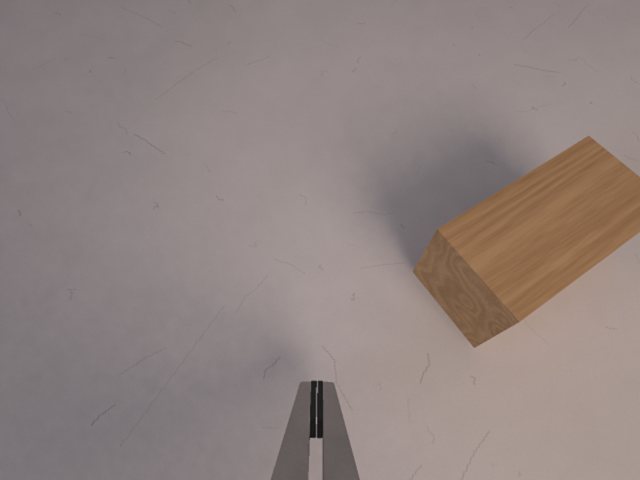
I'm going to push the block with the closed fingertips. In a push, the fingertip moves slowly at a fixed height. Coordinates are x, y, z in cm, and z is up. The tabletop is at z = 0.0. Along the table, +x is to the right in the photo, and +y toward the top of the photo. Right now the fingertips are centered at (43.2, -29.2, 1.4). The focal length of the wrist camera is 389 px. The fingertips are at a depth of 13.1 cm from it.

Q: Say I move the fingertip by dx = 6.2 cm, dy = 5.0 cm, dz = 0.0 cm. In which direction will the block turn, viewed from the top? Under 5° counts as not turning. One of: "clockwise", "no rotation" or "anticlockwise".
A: clockwise

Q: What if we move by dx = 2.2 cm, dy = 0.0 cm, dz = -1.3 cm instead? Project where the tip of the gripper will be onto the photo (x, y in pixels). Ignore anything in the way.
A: (377, 393)

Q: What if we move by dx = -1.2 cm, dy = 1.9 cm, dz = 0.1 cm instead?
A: (283, 331)

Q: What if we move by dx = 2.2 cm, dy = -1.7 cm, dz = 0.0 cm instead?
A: (386, 447)

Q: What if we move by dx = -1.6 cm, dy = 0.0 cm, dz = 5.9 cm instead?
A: (236, 356)
